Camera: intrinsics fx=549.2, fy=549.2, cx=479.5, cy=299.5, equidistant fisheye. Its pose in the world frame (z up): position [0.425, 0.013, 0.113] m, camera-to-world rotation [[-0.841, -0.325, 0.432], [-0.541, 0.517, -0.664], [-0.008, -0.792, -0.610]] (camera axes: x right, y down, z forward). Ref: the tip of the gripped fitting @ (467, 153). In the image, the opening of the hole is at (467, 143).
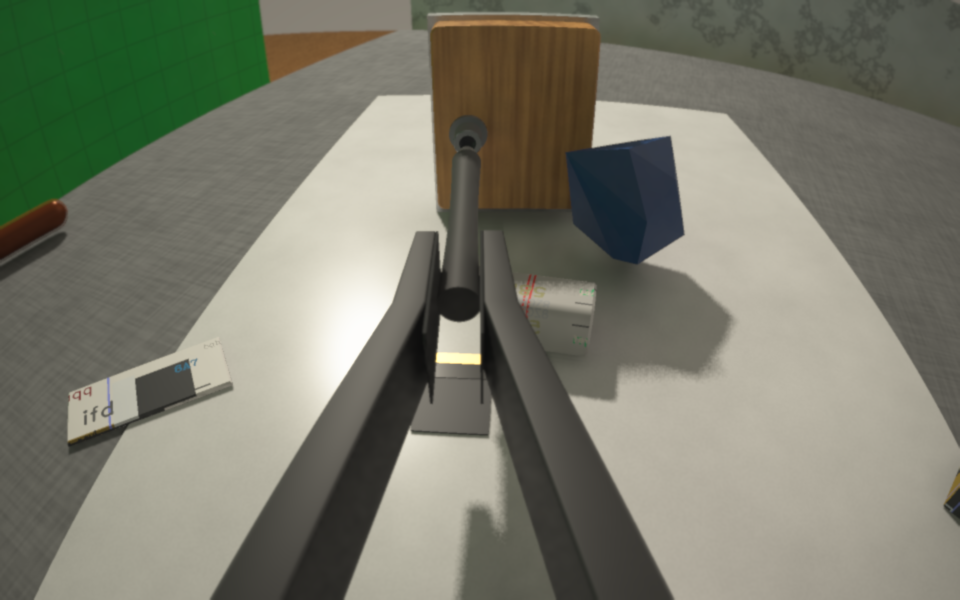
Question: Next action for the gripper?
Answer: It's lined up and straight, so guide it straight in.
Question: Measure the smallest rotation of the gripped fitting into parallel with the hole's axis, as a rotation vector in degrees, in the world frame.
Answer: [0, 0, 0]
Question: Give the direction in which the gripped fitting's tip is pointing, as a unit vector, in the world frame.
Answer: [0.54, -0.84, 0.00]
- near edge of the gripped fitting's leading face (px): (467, 146)
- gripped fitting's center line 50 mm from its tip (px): (462, 226)
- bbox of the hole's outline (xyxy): [459, 135, 476, 151]
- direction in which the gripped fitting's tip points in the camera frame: [0.00, -0.61, 0.79]
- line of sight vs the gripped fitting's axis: 22°
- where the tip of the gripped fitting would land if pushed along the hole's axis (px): (467, 143)
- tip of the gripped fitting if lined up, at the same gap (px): (467, 153)
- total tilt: 0°
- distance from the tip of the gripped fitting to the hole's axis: 0.0 mm
